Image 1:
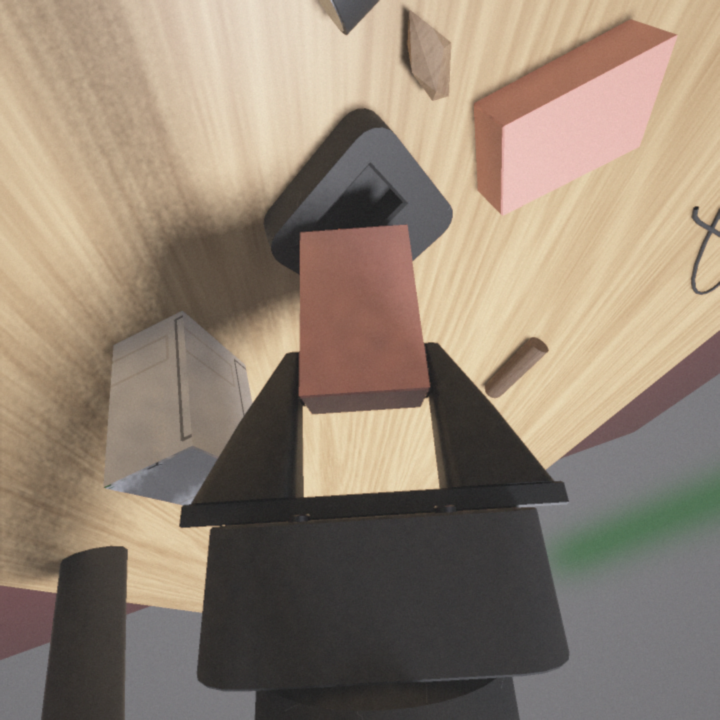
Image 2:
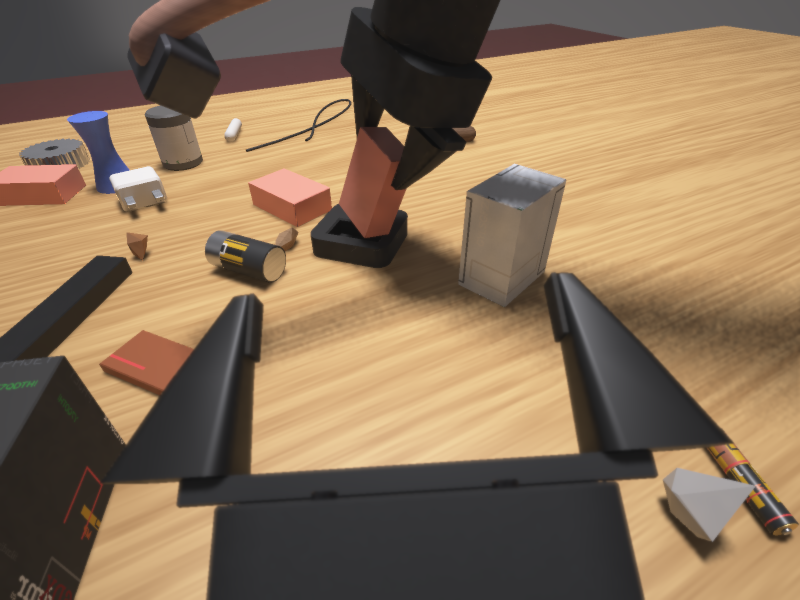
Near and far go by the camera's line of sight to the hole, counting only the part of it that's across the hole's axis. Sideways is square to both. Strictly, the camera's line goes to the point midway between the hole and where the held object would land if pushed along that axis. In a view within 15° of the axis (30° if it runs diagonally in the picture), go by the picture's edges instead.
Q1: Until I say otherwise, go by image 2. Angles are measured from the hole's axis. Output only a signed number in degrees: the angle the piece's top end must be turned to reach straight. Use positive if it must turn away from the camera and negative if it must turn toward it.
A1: 8.6

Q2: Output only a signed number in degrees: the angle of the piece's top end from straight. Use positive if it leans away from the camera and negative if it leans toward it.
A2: -8.6

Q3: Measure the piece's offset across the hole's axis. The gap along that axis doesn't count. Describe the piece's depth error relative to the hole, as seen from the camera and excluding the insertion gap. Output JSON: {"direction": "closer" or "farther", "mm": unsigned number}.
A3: {"direction": "farther", "mm": 1.2}

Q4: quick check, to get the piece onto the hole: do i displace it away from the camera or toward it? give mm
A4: toward the camera, 1.2 mm

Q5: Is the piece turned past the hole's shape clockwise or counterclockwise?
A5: clockwise

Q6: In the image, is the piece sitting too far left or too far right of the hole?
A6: Right

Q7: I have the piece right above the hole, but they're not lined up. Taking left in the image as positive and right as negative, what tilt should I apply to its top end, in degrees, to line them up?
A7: 18.4°

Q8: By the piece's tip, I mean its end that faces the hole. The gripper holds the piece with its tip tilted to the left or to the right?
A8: The tip is tilted to the left.
